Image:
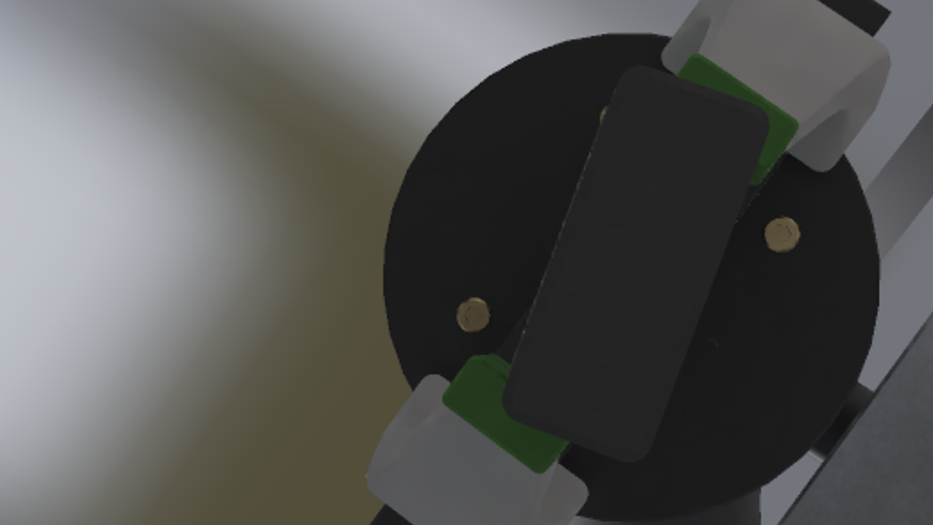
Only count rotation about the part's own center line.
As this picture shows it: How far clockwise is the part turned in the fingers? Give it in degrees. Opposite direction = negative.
-16
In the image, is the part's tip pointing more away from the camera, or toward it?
Toward
